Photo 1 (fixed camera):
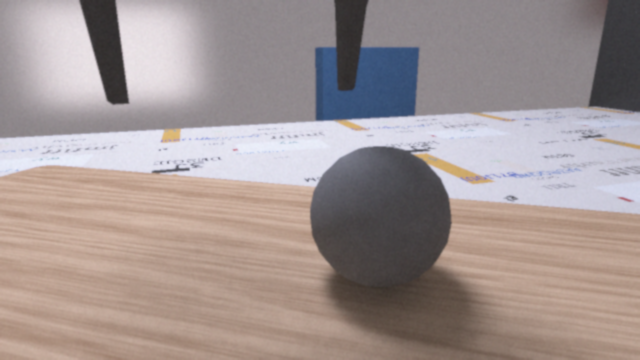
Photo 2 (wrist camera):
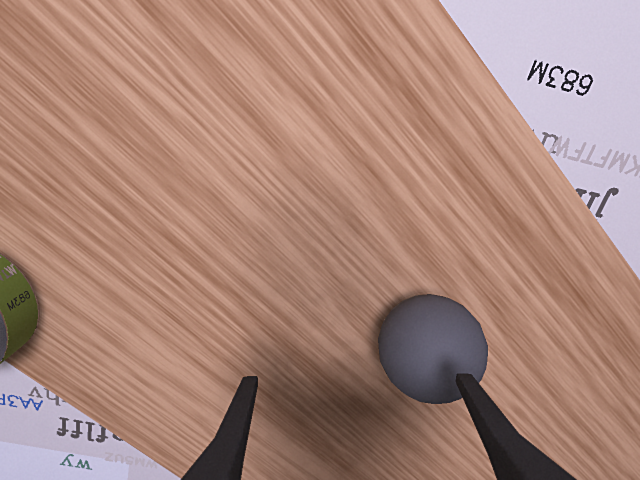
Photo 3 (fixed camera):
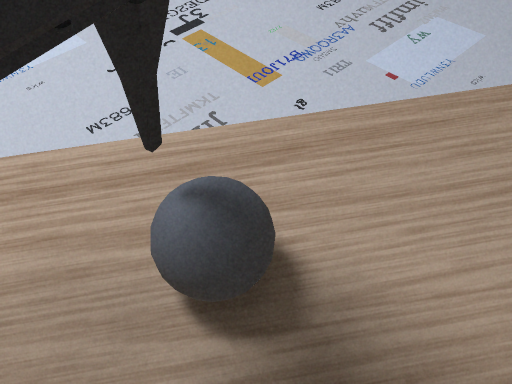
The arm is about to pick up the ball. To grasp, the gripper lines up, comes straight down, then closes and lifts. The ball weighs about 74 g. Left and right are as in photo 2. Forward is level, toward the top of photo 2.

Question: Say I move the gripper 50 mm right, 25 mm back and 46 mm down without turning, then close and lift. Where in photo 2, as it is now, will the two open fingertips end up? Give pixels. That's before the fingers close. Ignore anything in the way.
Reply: (358, 360) and (509, 358)

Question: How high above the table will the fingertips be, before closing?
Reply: 38 mm

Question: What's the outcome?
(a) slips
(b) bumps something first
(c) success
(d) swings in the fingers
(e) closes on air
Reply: c

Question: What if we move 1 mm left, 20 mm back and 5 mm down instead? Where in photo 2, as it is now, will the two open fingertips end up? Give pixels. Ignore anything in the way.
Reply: (259, 406) and (444, 404)

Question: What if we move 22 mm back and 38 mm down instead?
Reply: (270, 364) and (427, 362)

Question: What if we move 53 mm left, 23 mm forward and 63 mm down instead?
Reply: (180, 272) and (331, 270)

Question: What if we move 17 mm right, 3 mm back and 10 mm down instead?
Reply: (297, 370) and (483, 368)

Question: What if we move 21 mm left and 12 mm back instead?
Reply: (213, 402) and (406, 399)

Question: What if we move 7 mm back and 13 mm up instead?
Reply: (254, 416) and (465, 413)

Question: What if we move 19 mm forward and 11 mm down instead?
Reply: (259, 328) and (452, 325)
